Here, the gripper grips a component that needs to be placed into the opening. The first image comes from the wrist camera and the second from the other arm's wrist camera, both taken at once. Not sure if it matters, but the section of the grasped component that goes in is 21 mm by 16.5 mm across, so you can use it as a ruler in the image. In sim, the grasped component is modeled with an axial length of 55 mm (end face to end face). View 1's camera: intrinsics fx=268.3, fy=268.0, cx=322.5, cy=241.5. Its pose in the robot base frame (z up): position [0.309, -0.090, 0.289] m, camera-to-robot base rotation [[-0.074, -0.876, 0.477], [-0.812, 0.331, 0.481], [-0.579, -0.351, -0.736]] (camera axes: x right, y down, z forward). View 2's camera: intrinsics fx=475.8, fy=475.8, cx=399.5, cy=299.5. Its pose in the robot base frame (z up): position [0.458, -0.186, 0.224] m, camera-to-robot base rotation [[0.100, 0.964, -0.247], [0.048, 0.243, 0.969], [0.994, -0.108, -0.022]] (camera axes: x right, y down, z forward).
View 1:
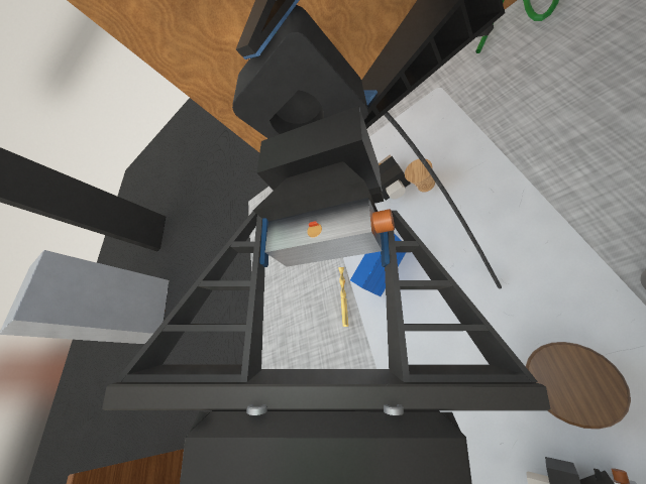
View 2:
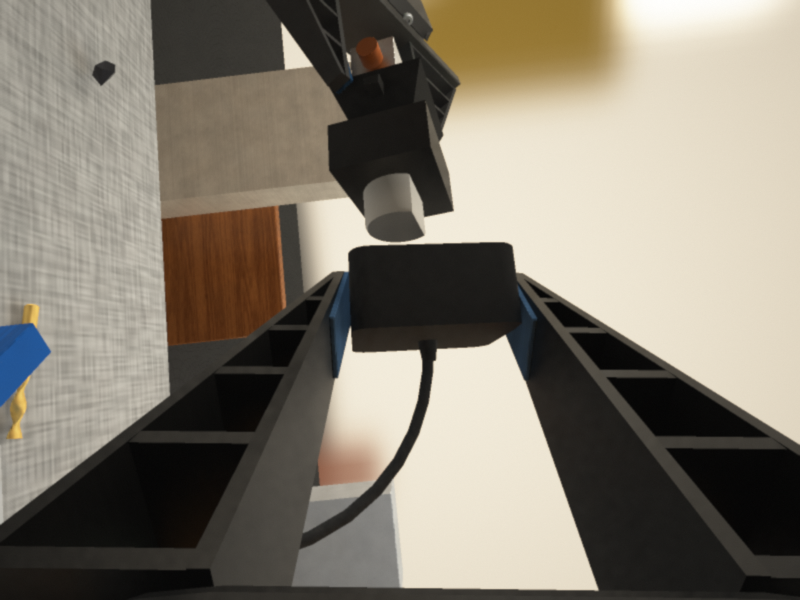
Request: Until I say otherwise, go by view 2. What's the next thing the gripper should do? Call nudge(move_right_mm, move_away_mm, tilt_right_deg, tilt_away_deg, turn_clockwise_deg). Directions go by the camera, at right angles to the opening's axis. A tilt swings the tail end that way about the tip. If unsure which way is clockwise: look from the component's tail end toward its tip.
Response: nudge(5.7, 9.4, 1, -4, -20)
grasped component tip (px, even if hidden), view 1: (323, 131)
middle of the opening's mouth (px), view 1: (296, 117)
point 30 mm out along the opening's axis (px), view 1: (296, 166)
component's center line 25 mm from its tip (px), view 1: (323, 179)
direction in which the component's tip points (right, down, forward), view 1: [0.00, -0.89, 0.45]
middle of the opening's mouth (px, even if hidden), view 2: (422, 271)
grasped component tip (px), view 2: (400, 227)
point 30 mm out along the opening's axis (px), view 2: (415, 185)
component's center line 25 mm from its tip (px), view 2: (394, 157)
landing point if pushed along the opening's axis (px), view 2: (402, 263)
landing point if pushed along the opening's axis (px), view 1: (321, 114)

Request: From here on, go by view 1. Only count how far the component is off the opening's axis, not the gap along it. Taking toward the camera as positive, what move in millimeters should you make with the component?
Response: -0.9 mm

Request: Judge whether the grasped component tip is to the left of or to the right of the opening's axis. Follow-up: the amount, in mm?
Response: right, 11.0 mm

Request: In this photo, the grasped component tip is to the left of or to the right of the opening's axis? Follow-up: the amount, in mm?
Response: right, 11.0 mm
